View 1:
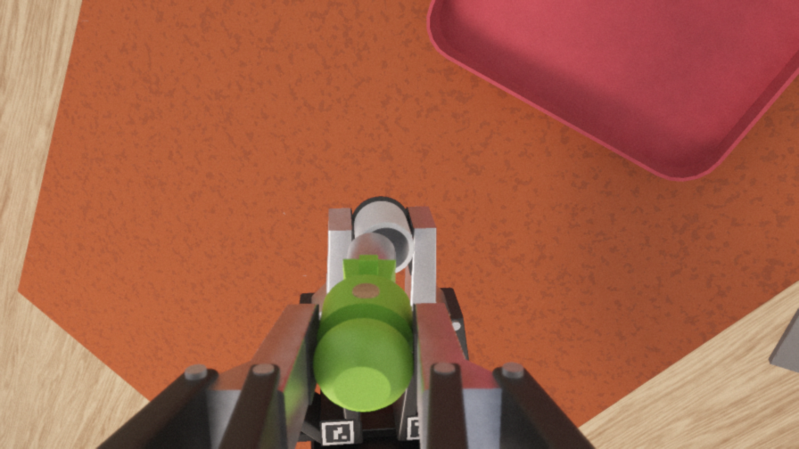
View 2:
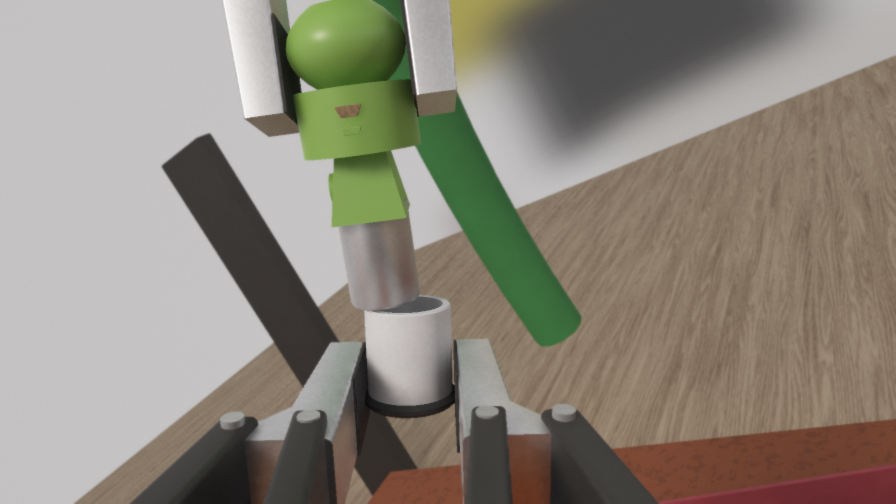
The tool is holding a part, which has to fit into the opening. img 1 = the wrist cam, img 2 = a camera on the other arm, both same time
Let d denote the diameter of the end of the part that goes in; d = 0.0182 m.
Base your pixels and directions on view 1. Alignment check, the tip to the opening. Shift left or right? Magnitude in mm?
Right, 5 mm
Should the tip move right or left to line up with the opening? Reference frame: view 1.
Right
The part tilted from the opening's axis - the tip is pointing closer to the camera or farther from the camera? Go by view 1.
Closer
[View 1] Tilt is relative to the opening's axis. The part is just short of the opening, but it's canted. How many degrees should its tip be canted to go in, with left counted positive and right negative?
+7°
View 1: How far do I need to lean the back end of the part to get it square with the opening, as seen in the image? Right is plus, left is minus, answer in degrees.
7°
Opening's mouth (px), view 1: (385, 249)
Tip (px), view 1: (371, 252)
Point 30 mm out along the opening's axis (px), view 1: (393, 287)
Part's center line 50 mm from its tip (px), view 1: (365, 334)
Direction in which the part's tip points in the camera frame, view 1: [0.01, -0.46, 0.89]
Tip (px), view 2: (386, 299)
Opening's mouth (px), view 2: (407, 304)
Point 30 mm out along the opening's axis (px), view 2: (403, 189)
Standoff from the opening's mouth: 2 mm
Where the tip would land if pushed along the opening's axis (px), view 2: (386, 305)
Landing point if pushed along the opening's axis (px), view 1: (371, 250)
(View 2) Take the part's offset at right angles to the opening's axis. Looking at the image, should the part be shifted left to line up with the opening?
No
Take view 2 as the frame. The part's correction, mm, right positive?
5 mm
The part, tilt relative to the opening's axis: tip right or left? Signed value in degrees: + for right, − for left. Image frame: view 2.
6
